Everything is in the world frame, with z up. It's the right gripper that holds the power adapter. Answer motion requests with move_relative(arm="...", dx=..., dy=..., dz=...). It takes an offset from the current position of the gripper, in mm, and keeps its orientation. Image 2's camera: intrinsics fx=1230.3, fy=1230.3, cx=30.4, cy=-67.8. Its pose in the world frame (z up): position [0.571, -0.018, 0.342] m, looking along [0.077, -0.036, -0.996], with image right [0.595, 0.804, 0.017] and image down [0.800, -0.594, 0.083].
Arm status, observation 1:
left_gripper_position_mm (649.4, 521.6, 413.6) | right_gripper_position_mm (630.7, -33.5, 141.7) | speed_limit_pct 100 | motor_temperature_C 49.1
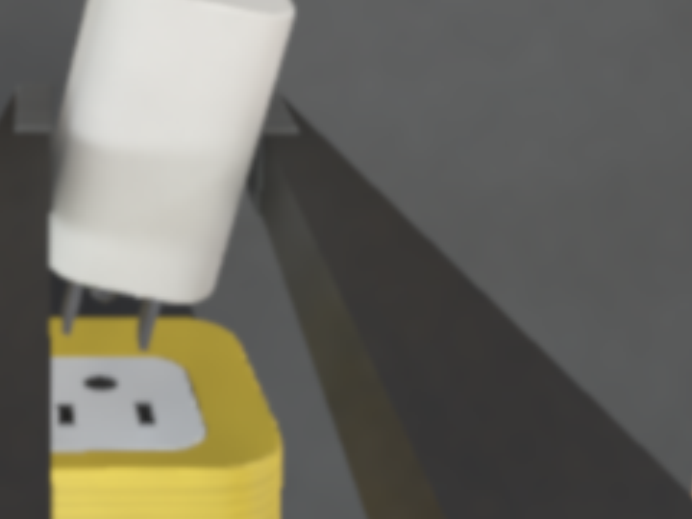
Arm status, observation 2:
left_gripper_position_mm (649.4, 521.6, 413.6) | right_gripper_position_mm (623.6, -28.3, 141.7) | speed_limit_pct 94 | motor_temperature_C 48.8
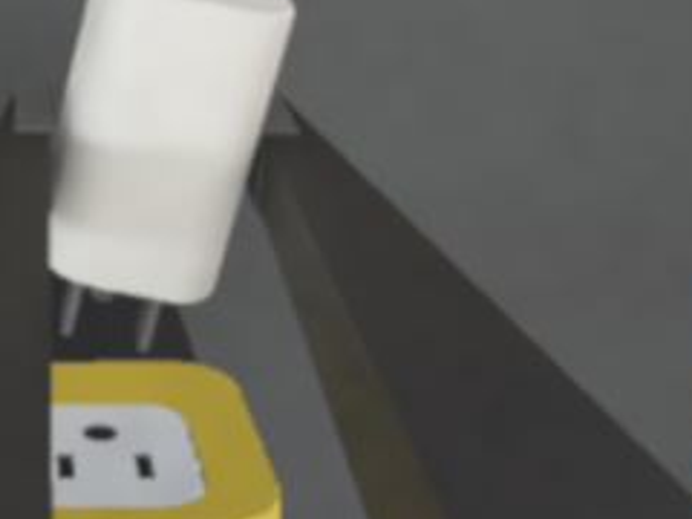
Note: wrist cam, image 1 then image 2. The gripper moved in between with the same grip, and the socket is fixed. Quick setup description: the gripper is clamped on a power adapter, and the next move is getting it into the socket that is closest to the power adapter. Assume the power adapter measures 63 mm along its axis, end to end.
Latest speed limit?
94%

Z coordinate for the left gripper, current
413.6
